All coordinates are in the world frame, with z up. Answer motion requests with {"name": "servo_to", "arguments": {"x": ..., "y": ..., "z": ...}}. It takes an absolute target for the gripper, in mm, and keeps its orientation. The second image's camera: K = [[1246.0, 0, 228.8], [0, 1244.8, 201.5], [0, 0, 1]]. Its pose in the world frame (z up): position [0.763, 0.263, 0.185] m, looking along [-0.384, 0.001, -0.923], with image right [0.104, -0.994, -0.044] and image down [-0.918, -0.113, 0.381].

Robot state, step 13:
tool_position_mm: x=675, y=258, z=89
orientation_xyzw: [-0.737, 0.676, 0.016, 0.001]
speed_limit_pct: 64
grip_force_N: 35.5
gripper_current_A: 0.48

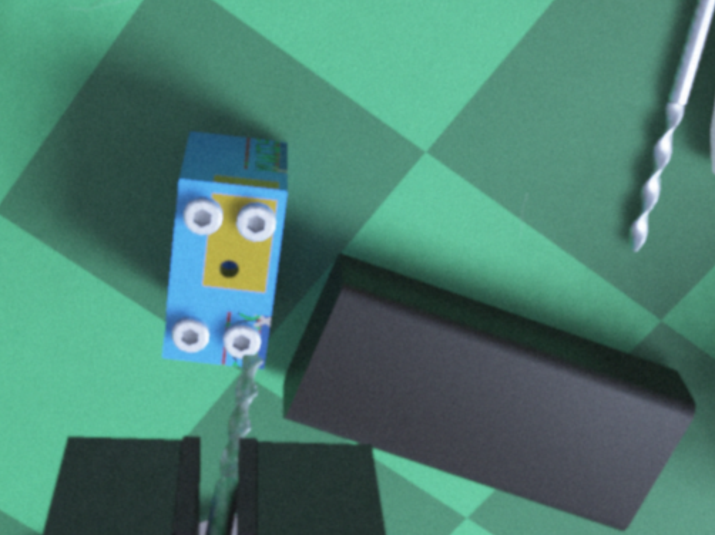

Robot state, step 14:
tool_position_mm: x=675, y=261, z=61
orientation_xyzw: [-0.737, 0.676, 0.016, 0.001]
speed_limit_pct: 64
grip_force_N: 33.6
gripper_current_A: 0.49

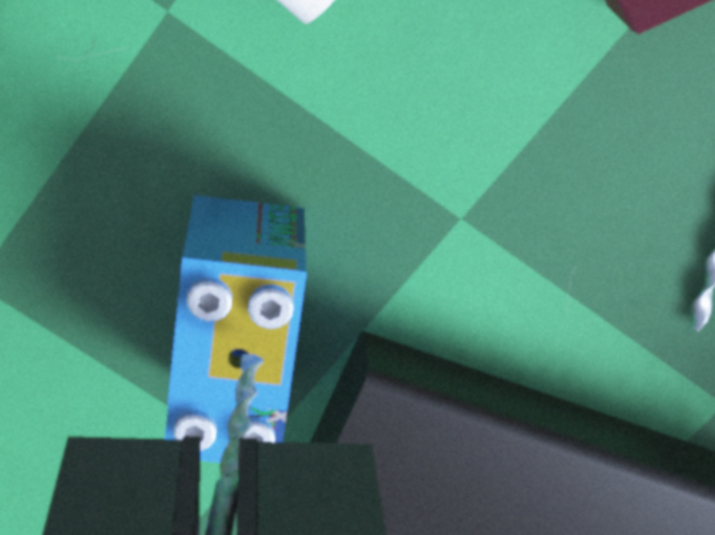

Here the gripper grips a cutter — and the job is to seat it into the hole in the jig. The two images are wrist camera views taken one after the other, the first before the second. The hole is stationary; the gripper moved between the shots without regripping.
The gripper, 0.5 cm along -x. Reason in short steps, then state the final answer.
Now at x=675, y=261, z=61
Move by x=-5, y=0, z=0
x: 675 - 5 = 670
y: 261 + 0 = 261
z: 61 + 0 = 61
Answer: {"name": "servo_to", "arguments": {"x": 670, "y": 261, "z": 61}}
